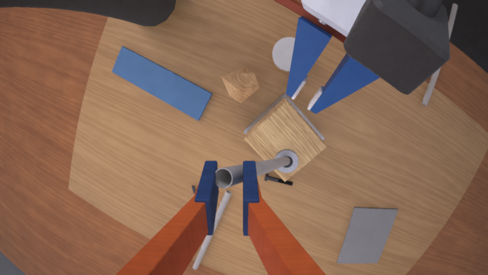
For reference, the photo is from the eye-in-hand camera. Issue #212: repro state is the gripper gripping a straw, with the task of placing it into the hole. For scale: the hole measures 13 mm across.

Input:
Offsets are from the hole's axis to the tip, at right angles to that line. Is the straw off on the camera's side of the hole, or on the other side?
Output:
the camera's side
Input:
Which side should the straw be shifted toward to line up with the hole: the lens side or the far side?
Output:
the far side
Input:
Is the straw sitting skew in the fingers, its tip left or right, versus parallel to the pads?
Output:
Right
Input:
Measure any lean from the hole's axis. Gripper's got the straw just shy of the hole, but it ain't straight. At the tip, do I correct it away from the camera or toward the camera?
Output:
Toward
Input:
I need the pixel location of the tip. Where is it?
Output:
(285, 160)
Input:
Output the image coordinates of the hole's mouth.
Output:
(286, 161)
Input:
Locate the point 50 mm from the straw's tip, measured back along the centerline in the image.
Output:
(276, 163)
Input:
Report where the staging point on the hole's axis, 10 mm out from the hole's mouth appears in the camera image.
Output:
(287, 165)
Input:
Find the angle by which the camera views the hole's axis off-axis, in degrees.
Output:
19 deg
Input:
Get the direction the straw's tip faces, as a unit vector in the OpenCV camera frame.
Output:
[0.33, 0.04, 0.94]
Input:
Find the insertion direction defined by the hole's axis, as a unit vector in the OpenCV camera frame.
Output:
[0.12, -0.24, 0.96]
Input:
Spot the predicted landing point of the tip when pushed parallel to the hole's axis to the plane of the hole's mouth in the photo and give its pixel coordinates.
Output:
(285, 159)
